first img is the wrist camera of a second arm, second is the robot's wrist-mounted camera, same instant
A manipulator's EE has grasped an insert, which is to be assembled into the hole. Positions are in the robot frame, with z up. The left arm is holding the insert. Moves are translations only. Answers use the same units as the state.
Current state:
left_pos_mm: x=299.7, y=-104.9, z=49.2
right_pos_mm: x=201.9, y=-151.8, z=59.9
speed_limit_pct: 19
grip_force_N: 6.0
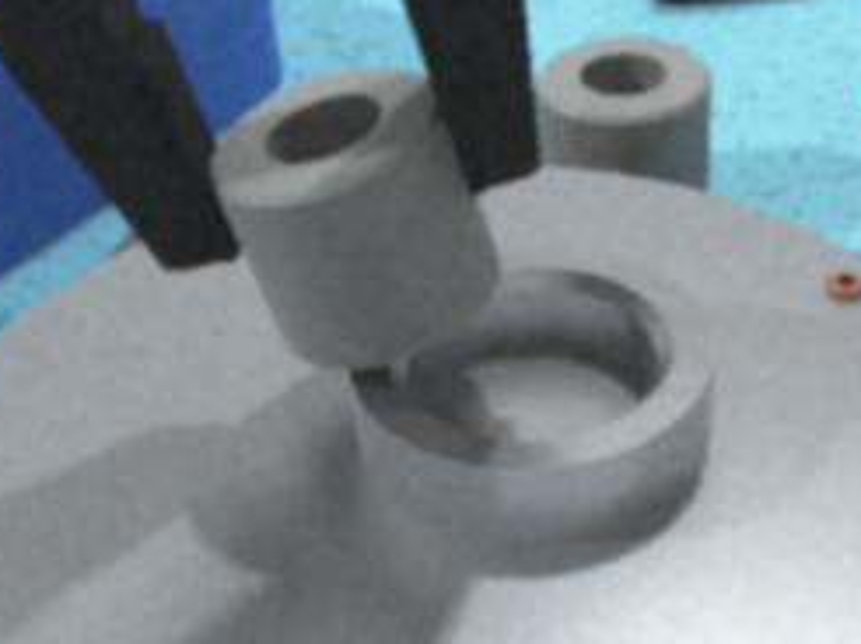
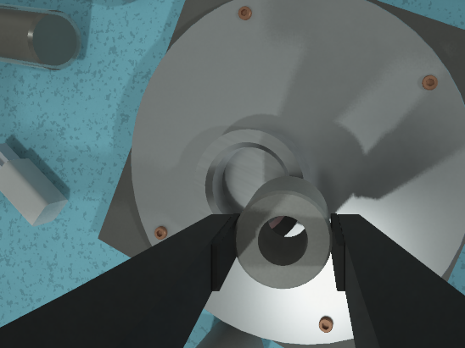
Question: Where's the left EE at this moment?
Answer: x=299.7, y=-104.9, z=49.2
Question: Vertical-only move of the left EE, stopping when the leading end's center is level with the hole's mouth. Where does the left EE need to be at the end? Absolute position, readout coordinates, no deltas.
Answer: x=299.7, y=-104.9, z=45.8
